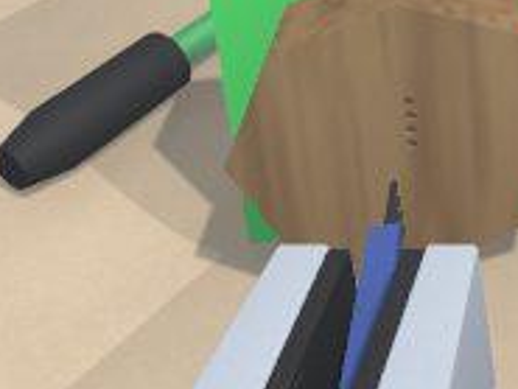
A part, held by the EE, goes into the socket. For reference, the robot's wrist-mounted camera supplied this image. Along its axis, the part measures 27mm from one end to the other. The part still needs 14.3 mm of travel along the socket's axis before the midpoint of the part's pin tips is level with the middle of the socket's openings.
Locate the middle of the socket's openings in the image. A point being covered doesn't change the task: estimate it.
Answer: (410, 123)
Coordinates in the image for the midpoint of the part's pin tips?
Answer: (397, 206)
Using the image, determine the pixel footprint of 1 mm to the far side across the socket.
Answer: 5.7
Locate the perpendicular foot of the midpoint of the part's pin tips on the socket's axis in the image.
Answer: (397, 206)
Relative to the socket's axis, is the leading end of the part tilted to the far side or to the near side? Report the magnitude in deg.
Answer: 0°
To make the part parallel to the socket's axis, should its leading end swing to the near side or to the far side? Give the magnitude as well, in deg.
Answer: 0°
